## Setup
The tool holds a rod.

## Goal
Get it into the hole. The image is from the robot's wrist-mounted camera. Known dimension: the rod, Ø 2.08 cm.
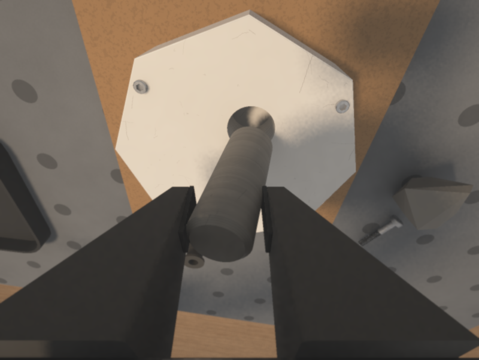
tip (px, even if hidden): (251, 144)
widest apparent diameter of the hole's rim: 48 px
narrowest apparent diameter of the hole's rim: 44 px
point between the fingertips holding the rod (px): (228, 195)
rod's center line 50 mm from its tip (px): (223, 224)
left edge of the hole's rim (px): (227, 129)
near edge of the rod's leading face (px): (251, 128)
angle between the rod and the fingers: 12°
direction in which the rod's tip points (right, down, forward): [0.21, -0.61, 0.77]
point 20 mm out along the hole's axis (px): (250, 152)
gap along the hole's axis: 2.8 mm
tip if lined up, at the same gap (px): (250, 132)
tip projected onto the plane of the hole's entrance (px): (251, 142)
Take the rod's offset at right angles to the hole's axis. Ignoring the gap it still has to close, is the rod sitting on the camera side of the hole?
No
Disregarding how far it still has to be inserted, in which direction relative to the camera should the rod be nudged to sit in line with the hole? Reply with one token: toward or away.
toward
